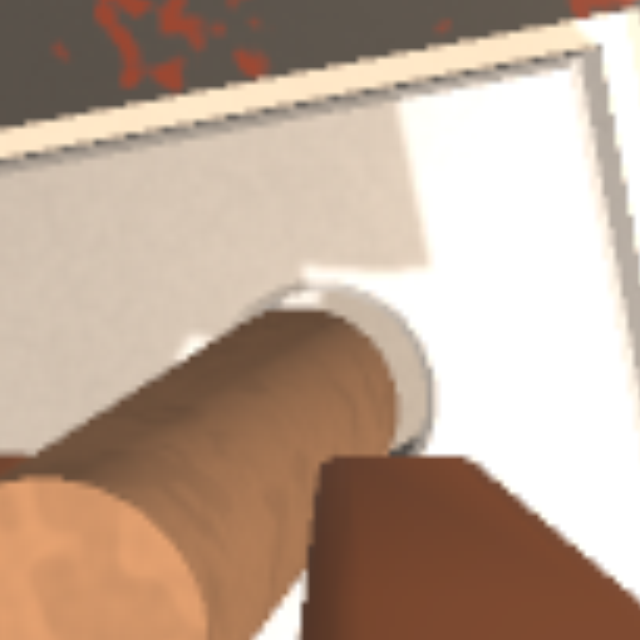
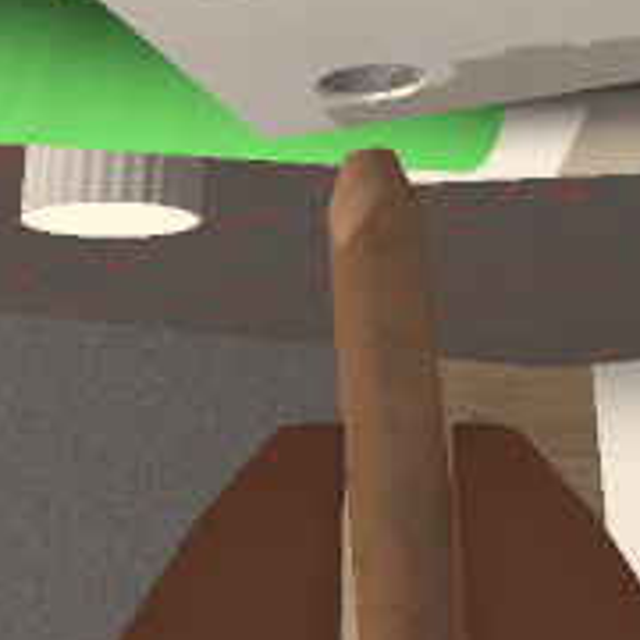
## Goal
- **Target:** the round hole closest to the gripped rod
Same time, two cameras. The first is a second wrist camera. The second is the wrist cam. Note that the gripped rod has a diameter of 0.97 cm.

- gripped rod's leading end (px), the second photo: (369, 154)
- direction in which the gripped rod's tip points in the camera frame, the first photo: [0.08, -0.08, 0.99]
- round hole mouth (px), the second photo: (373, 83)
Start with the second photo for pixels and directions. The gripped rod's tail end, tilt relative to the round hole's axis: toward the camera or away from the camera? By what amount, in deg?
away, 1°
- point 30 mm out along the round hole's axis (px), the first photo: (189, 530)
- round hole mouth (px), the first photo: (320, 397)
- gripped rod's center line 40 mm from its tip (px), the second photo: (408, 593)
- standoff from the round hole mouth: 7 mm
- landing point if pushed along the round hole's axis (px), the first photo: (342, 366)
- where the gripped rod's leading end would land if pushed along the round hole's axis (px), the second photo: (363, 89)
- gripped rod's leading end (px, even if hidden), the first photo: (318, 389)
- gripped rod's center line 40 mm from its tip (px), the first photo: (110, 583)
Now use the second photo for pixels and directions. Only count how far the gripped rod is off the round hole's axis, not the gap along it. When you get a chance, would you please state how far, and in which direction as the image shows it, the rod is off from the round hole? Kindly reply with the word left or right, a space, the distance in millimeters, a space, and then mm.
left 1 mm
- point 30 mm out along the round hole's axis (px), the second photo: (404, 387)
